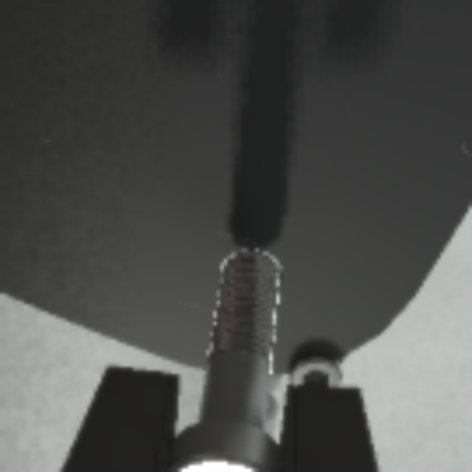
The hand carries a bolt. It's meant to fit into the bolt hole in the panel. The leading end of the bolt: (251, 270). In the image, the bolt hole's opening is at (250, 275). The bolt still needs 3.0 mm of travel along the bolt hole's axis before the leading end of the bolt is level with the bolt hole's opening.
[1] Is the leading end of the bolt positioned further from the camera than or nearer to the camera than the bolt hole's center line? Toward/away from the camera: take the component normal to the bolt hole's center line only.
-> Nearer

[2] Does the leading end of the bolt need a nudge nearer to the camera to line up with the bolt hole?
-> No
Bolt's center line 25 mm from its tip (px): (229, 433)

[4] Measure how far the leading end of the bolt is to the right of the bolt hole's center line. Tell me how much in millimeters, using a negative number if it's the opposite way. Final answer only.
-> +0.1
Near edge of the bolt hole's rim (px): (250, 249)
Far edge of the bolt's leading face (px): (251, 291)

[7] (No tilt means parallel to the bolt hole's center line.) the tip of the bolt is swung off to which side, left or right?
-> right

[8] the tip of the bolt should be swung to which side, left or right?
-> left
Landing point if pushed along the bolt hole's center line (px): (251, 256)
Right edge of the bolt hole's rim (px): (282, 275)

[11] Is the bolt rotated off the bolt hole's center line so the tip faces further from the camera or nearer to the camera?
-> Nearer

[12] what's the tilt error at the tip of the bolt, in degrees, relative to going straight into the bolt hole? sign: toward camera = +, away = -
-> +3.7°
